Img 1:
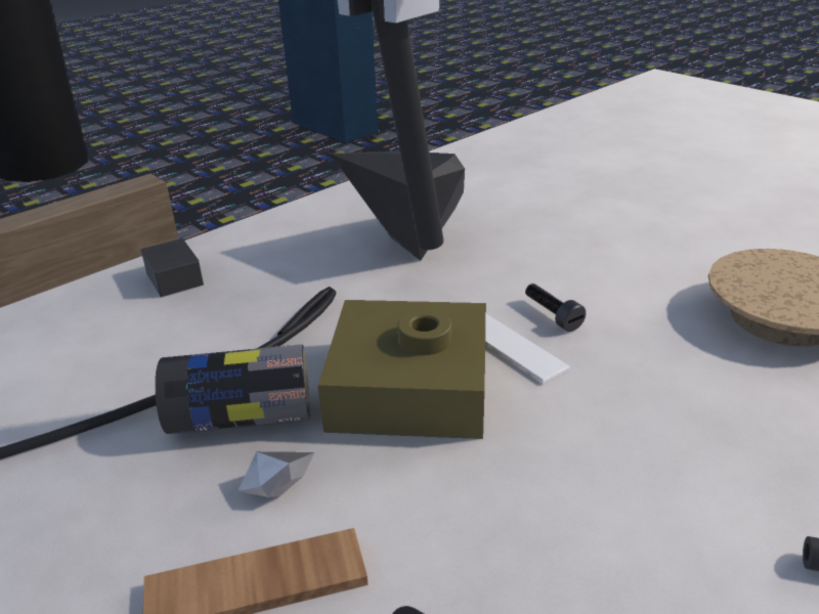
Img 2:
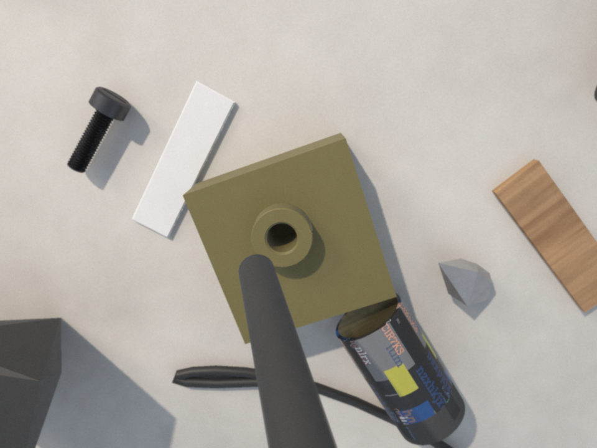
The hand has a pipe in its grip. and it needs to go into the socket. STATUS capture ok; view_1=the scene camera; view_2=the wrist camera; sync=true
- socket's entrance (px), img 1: x=424, y=323
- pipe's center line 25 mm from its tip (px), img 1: x=421, y=192
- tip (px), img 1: x=430, y=242
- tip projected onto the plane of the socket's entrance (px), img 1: x=432, y=316
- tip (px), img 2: x=256, y=270
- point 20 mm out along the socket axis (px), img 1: x=423, y=284
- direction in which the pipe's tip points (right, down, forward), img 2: [-0.19, -0.31, 0.93]
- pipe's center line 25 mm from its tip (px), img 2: x=266, y=310

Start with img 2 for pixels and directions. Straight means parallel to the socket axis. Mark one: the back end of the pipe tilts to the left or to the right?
right
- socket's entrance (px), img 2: x=281, y=238

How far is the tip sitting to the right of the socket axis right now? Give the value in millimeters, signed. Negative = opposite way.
-6

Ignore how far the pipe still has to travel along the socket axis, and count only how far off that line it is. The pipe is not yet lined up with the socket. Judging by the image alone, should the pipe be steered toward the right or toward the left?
Toward the right
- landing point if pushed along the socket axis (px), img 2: x=265, y=235
